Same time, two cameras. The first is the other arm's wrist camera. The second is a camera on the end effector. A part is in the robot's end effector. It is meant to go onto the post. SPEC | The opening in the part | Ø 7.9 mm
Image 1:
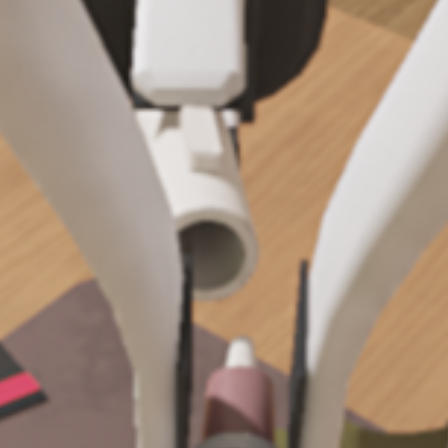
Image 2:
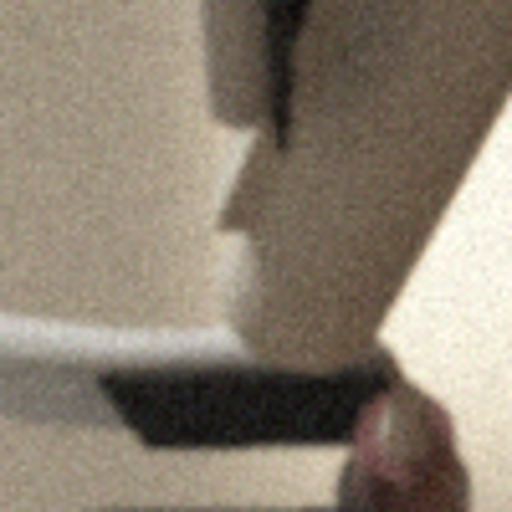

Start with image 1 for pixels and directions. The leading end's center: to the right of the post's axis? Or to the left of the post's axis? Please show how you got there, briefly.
Leading end at (206, 255), post at (243, 343)
Gap along the axis ≈ 5.2 mm
Pushed straight on, it lands at (203, 289)
Its miss has a component of 42.4 px to the left
Scale that way ≈ 10.11 px/mm
Offset = 42.4 / 10.11 = 4.2 mm
Final answer: left
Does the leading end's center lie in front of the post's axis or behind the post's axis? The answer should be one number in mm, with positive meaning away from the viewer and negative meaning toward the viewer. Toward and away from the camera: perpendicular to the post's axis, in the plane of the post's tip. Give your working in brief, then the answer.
Image 1: leading end at (206, 255), post at (243, 343)
Image 2: leading end at (300, 298), post at (407, 397)
Let g be the gap along the axis, d the offset away from image 1's camera, and s the offset to the right in image 1
s ≈ -4.2 mm
In image 1 it looks 8.6 mm out along the axis: 0.68 g - 0.73 d - 0.01 s = 8.6
In image 2 it looks -6.8 mm across the axis (right is positive): 1.0 d = -6.8
Solving: g = 5.3 mm, d = -6.8 mm
Final answer: -6.8
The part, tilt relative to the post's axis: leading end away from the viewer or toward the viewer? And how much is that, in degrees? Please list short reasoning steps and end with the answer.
Leading end at (206, 255)
30 mm back along its center line: (186, 148)
If it were straight, that would be at (217, 88)
The difference has a component of 55.8 px away from the viewer
At about 7.05 px/mm, that's 55.8 / 7.05 = 7.9 mm
Its back end leans asin(7.9 / 30) = 15° that way, so its leading end points toward the viewer
Final answer: toward, 15°
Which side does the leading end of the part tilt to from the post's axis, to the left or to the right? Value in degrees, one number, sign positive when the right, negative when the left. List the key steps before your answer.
Leading end at (206, 255)
30 mm back along its center line: (186, 148)
If it were straight, that would be at (217, 88)
The difference has a component of 29.0 px to the left
At about 8.64 px/mm, that's 29.0 / 8.64 = 3.4 mm
Its back end leans asin(3.4 / 30) = 7° that way, so its leading end points to the right
Final answer: 7
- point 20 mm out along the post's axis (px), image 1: (248, 219)
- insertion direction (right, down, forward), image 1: [-0.11, 0.70, -0.70]
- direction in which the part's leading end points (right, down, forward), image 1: [0.00, 0.49, -0.87]
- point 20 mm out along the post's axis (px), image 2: (412, 260)
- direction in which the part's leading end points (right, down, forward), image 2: [-0.19, 0.58, 0.79]
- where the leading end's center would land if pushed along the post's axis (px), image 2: (301, 332)
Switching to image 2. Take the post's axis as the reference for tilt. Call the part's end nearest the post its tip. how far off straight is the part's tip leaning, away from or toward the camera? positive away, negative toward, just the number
-6°
